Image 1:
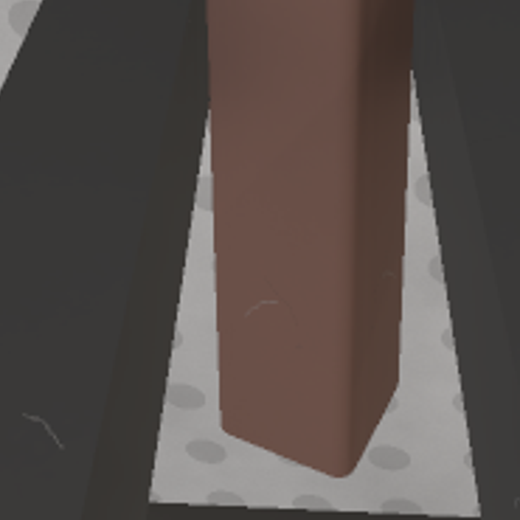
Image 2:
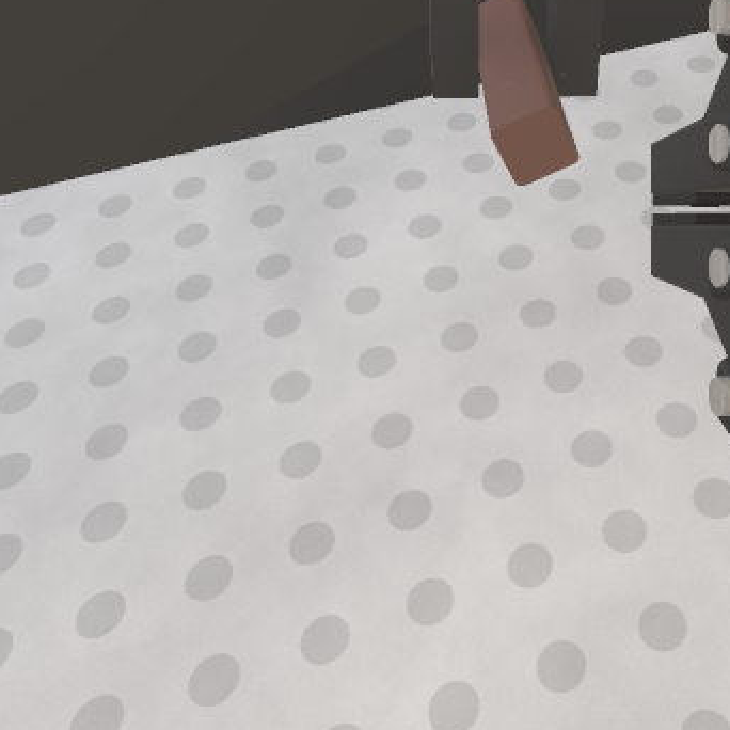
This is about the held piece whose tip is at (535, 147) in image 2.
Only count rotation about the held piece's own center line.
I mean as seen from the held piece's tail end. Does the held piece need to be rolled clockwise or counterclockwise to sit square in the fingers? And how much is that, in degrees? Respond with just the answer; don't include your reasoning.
Counterclockwise, 26 degrees
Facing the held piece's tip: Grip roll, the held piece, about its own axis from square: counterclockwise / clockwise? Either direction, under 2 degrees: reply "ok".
Counterclockwise
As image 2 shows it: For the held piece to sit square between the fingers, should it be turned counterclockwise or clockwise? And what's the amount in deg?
Clockwise, 26 degrees
